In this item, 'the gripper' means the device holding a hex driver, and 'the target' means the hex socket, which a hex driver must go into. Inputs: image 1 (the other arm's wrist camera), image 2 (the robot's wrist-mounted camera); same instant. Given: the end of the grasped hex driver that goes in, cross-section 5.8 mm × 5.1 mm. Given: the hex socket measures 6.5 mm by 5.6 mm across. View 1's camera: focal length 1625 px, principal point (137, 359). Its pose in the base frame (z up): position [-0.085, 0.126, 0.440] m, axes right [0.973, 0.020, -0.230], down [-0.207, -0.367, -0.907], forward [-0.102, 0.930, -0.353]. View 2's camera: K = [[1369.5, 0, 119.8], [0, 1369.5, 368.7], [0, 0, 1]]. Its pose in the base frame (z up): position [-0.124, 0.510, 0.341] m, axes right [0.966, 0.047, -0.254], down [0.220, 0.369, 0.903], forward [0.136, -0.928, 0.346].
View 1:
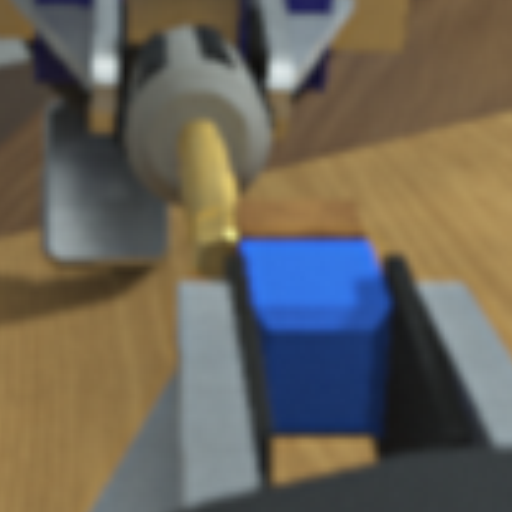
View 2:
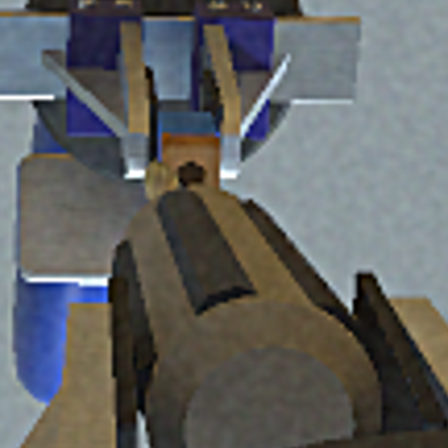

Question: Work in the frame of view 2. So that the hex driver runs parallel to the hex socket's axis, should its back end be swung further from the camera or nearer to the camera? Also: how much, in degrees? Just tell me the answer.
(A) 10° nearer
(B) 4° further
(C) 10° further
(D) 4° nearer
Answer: C
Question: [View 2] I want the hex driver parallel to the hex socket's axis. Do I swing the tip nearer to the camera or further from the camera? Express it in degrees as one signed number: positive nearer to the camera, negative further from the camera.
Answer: 10
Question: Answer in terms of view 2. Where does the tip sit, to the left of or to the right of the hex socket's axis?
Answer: left
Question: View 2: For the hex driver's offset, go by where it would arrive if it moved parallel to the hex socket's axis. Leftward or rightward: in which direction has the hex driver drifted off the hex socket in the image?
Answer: Leftward
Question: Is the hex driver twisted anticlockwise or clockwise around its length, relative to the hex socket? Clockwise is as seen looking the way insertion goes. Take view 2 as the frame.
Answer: anticlockwise
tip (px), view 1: (222, 261)
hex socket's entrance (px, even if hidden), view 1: (292, 260)
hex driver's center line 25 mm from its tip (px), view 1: (212, 210)
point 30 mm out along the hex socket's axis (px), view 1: (268, 151)
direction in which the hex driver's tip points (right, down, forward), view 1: [-0.01, 0.28, -0.96]
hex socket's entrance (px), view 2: (190, 177)
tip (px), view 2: (157, 175)
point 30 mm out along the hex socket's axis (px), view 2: (204, 236)
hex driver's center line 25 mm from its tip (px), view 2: (166, 197)
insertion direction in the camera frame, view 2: [-0.03, -0.44, 0.90]
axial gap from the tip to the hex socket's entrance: 0.001 m
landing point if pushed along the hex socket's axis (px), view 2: (156, 173)
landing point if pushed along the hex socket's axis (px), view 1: (222, 267)
